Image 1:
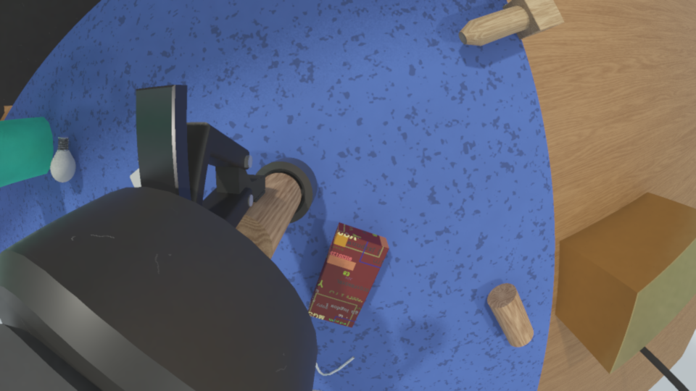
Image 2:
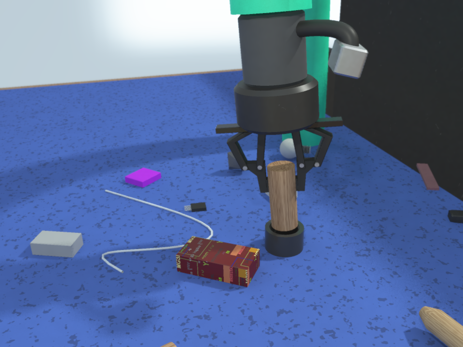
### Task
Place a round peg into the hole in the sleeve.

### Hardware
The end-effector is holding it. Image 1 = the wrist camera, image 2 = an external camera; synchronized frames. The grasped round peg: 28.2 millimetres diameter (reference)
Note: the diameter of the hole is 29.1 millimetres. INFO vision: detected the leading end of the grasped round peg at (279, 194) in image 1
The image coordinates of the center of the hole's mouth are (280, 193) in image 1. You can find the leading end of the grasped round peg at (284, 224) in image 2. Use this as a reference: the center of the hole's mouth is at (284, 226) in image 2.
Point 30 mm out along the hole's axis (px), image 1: (267, 205)
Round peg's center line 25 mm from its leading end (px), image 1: (268, 208)
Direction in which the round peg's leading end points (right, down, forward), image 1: [0.02, -0.31, 0.95]
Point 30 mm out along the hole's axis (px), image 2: (285, 202)
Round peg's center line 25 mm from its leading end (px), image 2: (283, 203)
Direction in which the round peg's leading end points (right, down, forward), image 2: [0.10, 0.91, 0.40]
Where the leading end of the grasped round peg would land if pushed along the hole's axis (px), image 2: (284, 226)
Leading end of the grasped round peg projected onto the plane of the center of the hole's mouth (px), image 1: (280, 193)
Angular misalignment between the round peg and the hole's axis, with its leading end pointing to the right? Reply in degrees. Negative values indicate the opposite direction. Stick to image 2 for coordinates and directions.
5
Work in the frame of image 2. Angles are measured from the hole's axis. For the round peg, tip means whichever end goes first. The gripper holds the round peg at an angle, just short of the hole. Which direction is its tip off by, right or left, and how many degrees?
Right, 5 degrees
